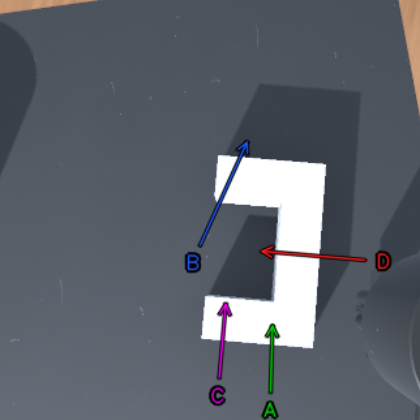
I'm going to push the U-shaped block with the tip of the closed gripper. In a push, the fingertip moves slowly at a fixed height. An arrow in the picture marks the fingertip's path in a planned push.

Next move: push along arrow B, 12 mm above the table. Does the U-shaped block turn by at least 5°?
Yes

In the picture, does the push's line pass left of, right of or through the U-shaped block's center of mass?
Left of it

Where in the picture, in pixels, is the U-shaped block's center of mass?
(274, 252)

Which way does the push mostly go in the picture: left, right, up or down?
up
